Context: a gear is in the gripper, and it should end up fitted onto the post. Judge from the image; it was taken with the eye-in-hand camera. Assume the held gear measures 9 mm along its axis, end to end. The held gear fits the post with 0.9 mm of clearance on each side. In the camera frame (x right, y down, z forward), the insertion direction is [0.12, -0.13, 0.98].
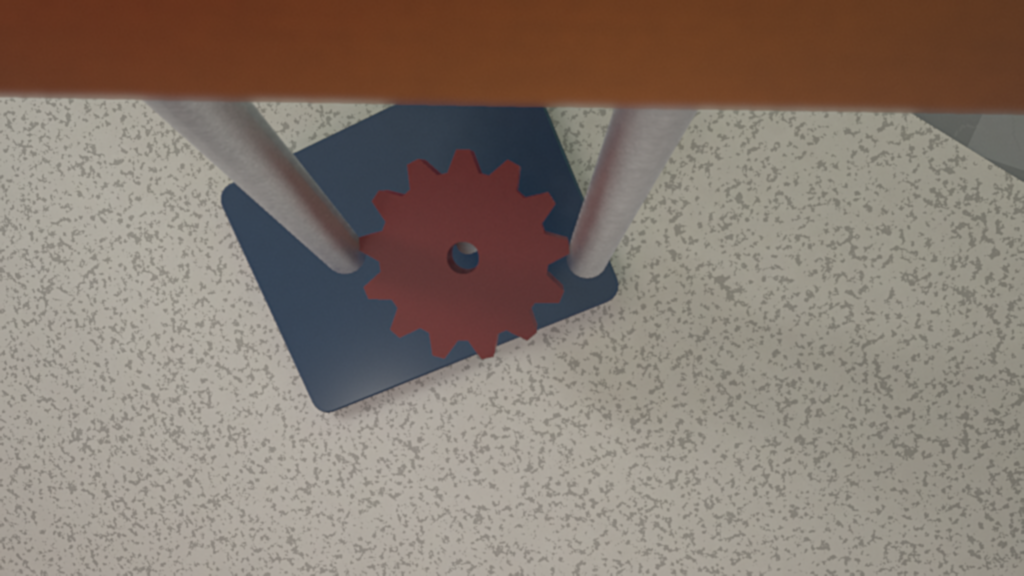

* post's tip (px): [467, 242]
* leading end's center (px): [467, 253]
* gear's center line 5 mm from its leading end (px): [465, 255]
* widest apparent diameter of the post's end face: 23 px
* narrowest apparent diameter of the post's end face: 23 px
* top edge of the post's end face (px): [467, 230]
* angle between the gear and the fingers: 22°
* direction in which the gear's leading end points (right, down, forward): [0.05, -0.17, 0.98]
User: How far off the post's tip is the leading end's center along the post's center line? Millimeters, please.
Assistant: Can't tell exactly from nearly end-on: probably 0 to 15 mm. A look from the side would settle it.
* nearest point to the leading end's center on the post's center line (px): [463, 243]
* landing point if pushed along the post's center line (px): [471, 252]
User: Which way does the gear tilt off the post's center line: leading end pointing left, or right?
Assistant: left
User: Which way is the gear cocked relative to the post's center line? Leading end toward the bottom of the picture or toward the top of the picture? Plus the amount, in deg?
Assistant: 2° up
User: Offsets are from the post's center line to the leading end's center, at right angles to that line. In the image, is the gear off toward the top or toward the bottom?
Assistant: Bottom
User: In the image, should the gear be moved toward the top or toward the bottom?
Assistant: Top
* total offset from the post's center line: 2.8 mm
